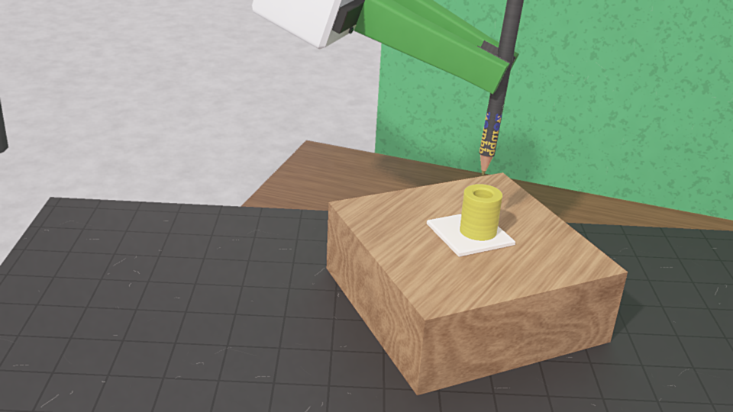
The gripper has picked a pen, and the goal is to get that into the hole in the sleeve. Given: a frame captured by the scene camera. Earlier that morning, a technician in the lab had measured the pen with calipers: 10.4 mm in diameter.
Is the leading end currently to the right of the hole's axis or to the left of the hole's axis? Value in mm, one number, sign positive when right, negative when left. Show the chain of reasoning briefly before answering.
Leading end at (482, 175), hole at (483, 192)
Gap along the axis ≈ 12.8 mm
Pushed straight in, it lands at (480, 191)
Its miss has a component of 2.7 px left
Scale that way ≈ 1.49 px/mm
Offset = 2.7 / 1.49 = 1.8 mm
Answer: -1.8

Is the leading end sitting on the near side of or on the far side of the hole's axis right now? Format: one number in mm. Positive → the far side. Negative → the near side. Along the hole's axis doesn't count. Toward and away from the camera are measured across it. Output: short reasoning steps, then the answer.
Leading end at (482, 175), hole at (483, 192)
Gap along the axis ≈ 12.8 mm
Pushed straight in, it lands at (480, 191)
Its miss has a component of 0.5 px to the far side
Scale that way ≈ 0.68 px/mm
Offset = 0.5 / 0.68 = 0.7 mm
Answer: 0.7

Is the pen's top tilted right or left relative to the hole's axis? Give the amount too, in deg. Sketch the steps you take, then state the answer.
Leading end at (482, 175)
50 mm back along its center line: (496, 103)
If it were straight, that would be at (492, 106)
The difference has a component of 3.6 px right
At about 1.56 px/mm, that's 3.6 / 1.56 = 2.3 mm
Its top leans asin(2.3 / 50) = 3° that way, so its leading end points left
Answer: 3° right

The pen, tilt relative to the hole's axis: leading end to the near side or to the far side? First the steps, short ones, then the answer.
Leading end at (482, 175)
50 mm back along its center line: (496, 103)
If it were straight, that would be at (492, 106)
The difference has a component of 4.0 px to the far side
At about 0.57 px/mm, that's 4.0 / 0.57 = 7.0 mm
Its top leans asin(7.0 / 50) = 8° that way, so its leading end points to the near side
Answer: near side

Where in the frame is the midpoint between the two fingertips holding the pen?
(506, 73)

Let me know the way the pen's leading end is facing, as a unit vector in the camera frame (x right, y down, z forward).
[-0.12, 0.92, 0.37]
